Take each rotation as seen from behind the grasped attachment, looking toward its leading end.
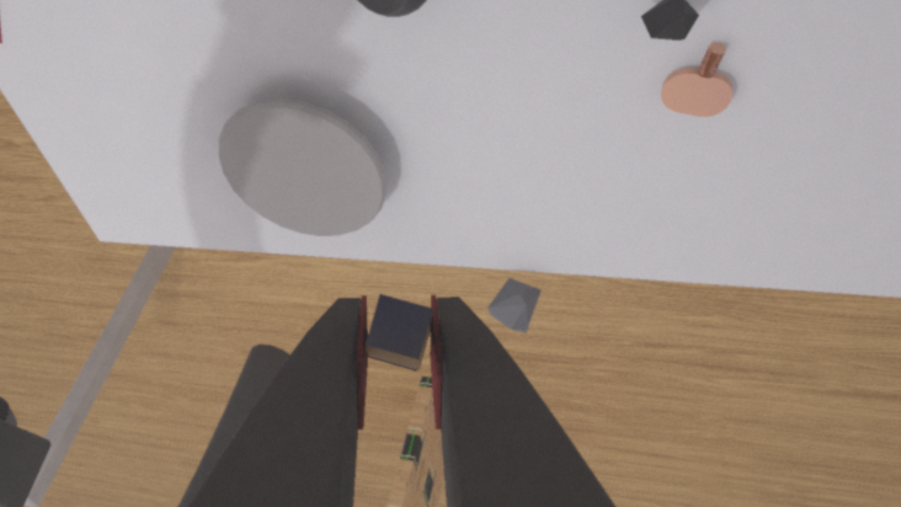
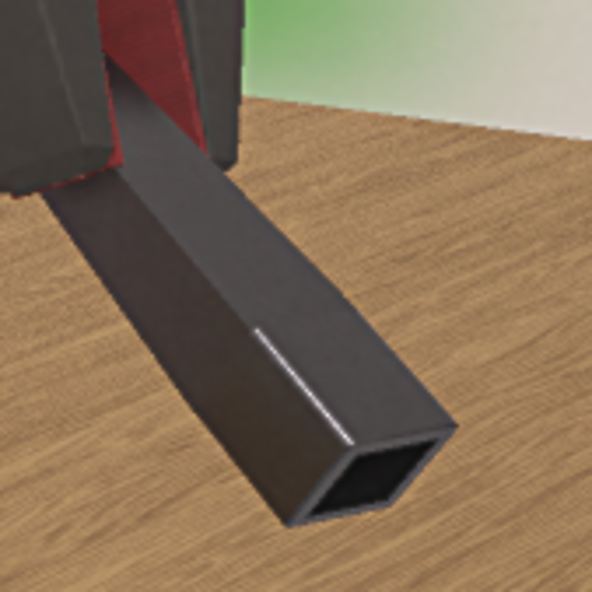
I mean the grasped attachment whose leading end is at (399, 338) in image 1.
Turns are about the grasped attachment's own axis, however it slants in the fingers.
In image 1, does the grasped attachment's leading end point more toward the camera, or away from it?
Away

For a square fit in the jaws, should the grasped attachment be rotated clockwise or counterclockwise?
Counterclockwise

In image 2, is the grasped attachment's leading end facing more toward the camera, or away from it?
Toward
